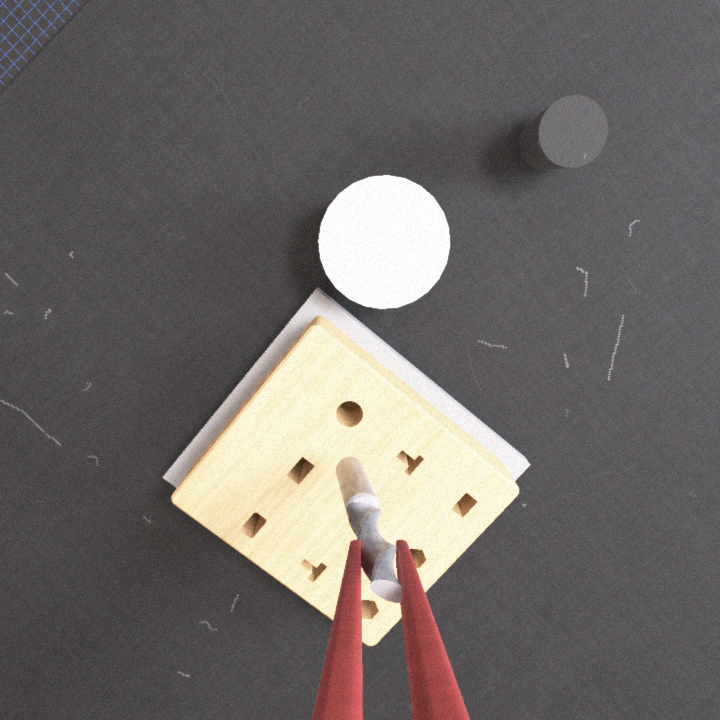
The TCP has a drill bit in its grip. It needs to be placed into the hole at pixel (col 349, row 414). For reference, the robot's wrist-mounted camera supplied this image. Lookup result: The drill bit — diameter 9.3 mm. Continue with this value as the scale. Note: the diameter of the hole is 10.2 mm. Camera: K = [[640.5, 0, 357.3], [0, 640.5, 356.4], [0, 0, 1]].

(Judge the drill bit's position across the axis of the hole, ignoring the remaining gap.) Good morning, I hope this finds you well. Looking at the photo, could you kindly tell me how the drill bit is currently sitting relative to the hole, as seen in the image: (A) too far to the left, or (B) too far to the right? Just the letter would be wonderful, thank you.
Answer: B
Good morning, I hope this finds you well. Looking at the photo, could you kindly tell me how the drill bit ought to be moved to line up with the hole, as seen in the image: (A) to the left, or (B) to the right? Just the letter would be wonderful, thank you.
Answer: A
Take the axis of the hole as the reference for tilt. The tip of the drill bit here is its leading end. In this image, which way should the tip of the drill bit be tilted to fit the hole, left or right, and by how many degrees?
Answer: Right, 6.3 degrees
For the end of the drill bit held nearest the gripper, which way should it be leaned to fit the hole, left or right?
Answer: left
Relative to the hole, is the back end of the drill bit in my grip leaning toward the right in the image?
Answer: Yes
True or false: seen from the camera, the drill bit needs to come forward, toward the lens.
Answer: True
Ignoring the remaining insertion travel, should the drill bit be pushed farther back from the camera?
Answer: No.
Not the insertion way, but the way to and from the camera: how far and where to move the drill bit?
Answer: 10.1 mm closer to the camera
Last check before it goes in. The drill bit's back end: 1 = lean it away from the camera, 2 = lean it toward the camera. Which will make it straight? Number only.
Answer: 1
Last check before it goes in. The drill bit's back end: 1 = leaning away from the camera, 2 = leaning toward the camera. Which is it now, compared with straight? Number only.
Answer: 2
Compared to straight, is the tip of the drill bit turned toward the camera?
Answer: No
